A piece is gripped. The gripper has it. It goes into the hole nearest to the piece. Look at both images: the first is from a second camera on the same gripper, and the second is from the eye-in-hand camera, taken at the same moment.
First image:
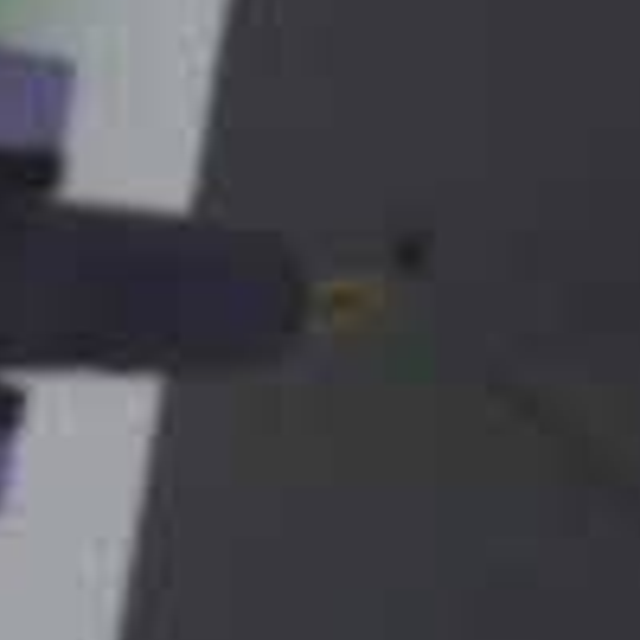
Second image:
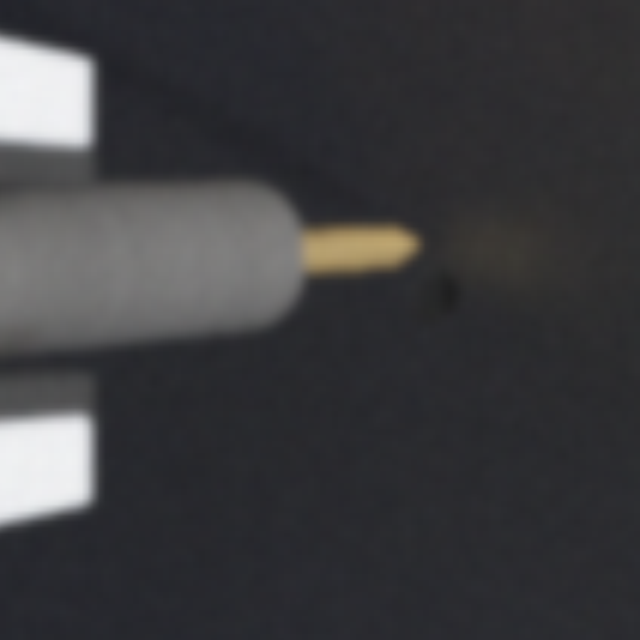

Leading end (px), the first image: (397, 306)
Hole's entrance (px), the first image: (418, 253)
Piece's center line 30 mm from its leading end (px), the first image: (113, 289)
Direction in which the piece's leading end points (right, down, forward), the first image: [0.51, 0.04, 0.86]
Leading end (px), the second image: (415, 244)
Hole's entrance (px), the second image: (432, 294)
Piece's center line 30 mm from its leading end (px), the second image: (105, 264)
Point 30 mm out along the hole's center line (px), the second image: (147, 297)
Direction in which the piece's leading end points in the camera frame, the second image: [0.57, -0.04, 0.82]
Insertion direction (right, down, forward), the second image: [0.54, 0.00, 0.84]
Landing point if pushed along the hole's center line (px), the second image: (429, 245)
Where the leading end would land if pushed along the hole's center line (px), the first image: (412, 305)
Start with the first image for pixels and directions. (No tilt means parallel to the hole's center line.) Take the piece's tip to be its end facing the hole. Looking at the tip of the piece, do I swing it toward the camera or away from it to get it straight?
Toward
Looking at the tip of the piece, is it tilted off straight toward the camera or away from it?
Away
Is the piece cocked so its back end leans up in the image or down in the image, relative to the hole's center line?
Up
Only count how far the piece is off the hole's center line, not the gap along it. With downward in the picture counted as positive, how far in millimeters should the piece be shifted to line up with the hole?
-2.8 mm
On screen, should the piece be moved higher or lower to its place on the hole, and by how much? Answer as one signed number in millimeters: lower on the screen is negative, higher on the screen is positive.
+2.8 mm
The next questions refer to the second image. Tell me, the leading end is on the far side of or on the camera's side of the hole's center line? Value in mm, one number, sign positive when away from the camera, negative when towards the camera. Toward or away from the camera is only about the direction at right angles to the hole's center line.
0.2
